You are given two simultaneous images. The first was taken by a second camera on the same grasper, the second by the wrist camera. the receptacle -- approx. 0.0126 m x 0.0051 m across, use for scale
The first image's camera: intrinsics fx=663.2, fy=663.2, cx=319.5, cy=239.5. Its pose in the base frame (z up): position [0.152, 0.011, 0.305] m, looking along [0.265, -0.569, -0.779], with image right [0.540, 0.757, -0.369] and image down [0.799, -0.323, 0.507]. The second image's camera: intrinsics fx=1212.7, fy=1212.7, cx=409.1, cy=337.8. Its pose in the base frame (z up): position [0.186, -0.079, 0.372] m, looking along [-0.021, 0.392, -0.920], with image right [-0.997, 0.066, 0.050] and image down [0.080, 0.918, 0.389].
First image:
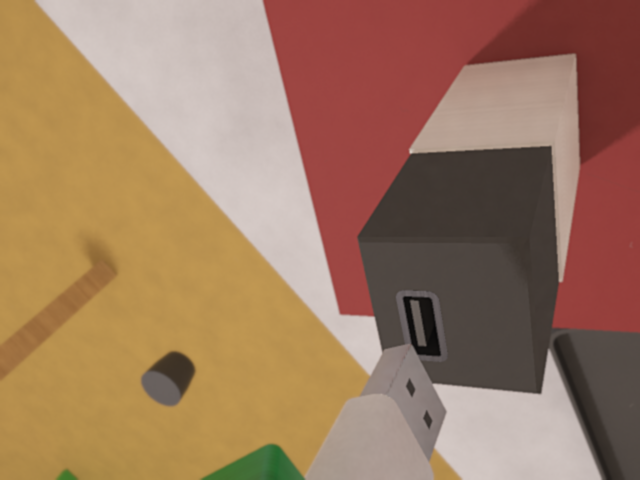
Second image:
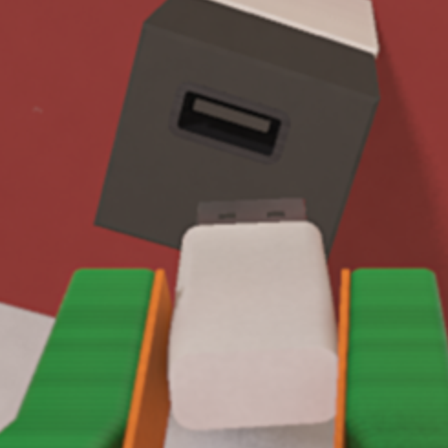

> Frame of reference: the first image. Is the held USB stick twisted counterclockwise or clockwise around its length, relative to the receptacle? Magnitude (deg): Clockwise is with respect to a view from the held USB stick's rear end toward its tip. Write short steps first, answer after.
Across its tip, its midline runs from [402, 383] to [430, 377]
Matched to the receptacle, that would run from [400, 378] to [431, 381]
So it's rolled about 19° counterclockwise
Answer: counterclockwise, 19 deg
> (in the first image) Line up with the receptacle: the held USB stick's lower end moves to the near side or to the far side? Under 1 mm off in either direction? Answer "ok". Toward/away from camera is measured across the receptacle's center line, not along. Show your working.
The first image: tip at [415, 380], receptacle at [422, 326]
The second image: tip at [252, 218], receptacle at [229, 123]
Let g be the gap along the axis, d the offset away from the first image's camera, and s the offset to the right in the first image
s ≈ 2.1 mm
In the first image it looks 7.3 mm out along the axis: 0.66 g + 0.75 d - 0.01 s = 7.3
In the second image it looks 6.2 mm across the axis (right is positive): -0.94 d - 0.33 s = 6.2
Solving: g = 19.4 mm, d = -7.3 mm
Answer: far side
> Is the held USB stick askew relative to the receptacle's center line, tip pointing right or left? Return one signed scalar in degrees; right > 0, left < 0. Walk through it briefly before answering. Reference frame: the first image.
Tip at [415, 380]
10 mm back along its center line: [395, 427]
If it were straight, that would be at [396, 432]
The difference has a component of 2.6 px left
At about 7.96 px/mm, that's 2.6 / 7.96 = 0.3 mm
Its rear end leans asin(0.3 / 10) = 2° that way, so its tip points right
Answer: 2
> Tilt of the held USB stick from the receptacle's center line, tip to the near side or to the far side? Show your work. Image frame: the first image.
Tip at [415, 380]
10 mm back along its center line: [395, 427]
If it were straight, that would be at [396, 432]
The difference has a component of 3.6 px to the near side
At about 5.14 px/mm, that's 3.6 / 5.14 = 0.7 mm
Its rear end leans asin(0.7 / 10) = 4° that way, so its tip points to the far side
Answer: far side
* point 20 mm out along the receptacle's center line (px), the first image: [388, 409]
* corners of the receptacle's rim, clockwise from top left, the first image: [402, 295], [432, 296], [441, 356], [413, 354]
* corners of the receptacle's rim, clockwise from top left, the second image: [185, 89], [283, 119], [271, 157], [175, 127]
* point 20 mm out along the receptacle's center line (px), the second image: [214, 164]
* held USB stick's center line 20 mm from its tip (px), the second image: [253, 282]
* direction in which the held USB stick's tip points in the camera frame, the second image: [-0.12, -0.41, 0.90]
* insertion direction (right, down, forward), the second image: [-0.05, -0.39, 0.92]
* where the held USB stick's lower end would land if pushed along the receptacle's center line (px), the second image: [262, 173]
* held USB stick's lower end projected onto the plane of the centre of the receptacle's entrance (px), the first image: [446, 300]
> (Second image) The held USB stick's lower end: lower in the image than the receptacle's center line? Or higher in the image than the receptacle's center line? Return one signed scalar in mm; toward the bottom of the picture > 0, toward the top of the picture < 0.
6.5
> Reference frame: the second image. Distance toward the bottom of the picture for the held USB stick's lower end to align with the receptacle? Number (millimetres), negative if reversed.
-6.5
